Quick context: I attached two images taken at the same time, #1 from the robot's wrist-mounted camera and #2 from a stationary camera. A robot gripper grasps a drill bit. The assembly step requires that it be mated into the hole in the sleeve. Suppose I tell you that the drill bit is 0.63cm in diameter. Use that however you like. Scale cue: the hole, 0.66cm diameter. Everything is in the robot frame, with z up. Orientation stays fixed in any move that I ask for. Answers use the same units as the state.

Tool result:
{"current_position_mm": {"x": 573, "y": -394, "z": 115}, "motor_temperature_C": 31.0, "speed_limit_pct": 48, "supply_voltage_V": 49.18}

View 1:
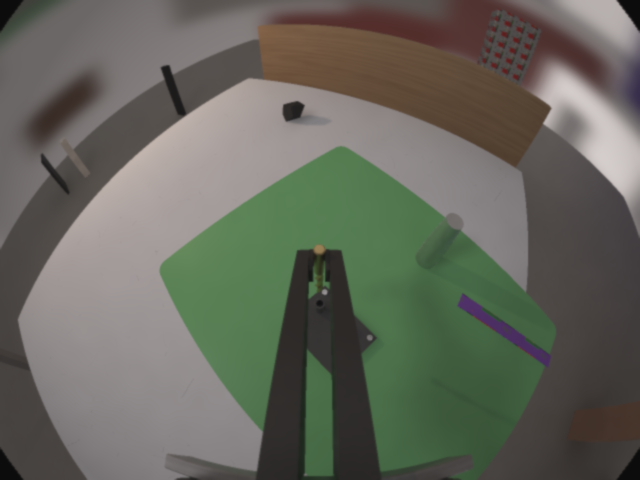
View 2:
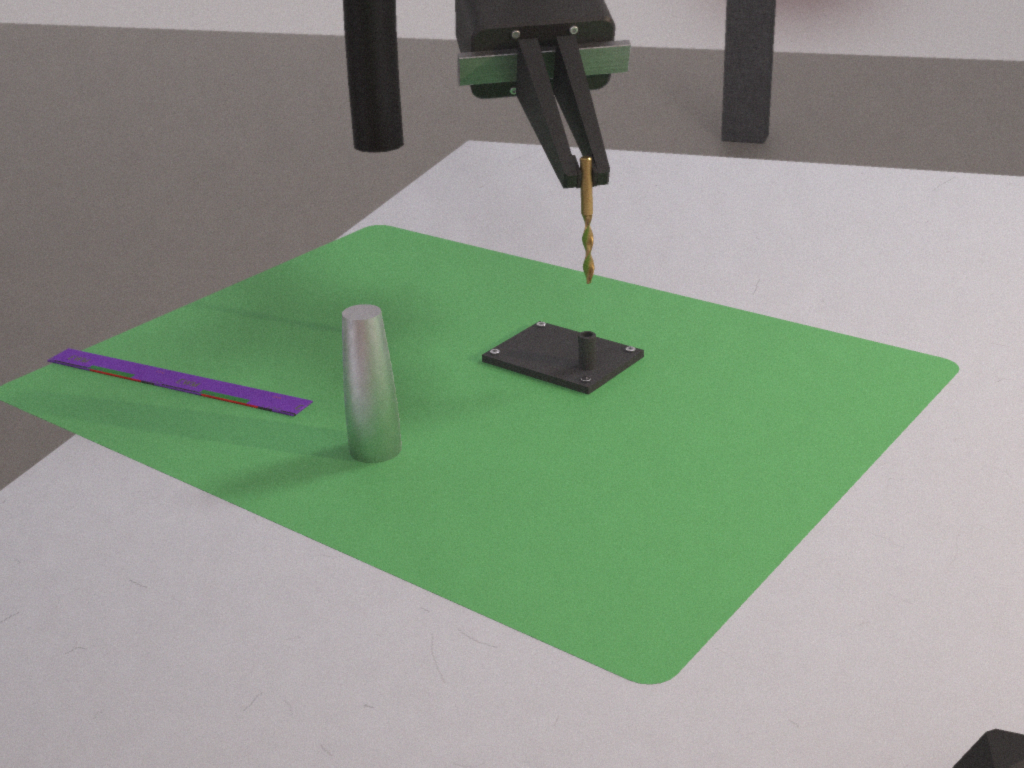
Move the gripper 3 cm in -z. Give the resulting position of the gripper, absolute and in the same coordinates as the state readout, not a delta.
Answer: {"x": 573, "y": -394, "z": 85}
